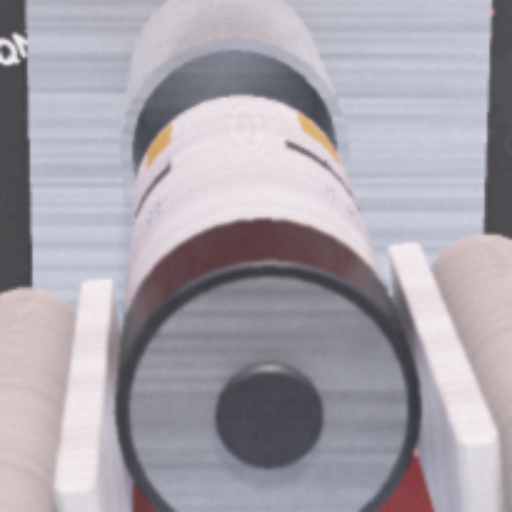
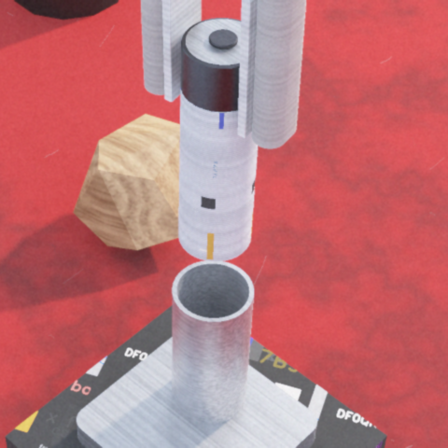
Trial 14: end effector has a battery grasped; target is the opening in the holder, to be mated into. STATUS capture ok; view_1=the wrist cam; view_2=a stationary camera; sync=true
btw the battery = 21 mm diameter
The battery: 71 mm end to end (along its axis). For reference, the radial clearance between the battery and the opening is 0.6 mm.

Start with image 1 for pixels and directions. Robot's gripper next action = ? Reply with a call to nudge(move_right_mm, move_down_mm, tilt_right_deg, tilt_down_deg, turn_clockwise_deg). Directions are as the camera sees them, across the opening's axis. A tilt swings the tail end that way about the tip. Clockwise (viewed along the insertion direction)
nudge(0.0, -0.3, 0, 0, 0)
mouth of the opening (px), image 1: [234, 152]
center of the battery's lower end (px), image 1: [241, 201]
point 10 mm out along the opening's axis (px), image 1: [237, 170]
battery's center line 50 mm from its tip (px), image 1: [258, 335]
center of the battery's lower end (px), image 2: [214, 236]
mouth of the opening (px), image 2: [213, 290]
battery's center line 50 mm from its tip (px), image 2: [220, 103]
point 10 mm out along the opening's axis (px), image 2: [213, 268]
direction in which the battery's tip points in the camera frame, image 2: [-0.01, 0.70, 0.71]
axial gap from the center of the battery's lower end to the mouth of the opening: 24.1 mm
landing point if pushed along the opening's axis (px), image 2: [212, 290]
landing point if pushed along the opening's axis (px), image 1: [235, 155]
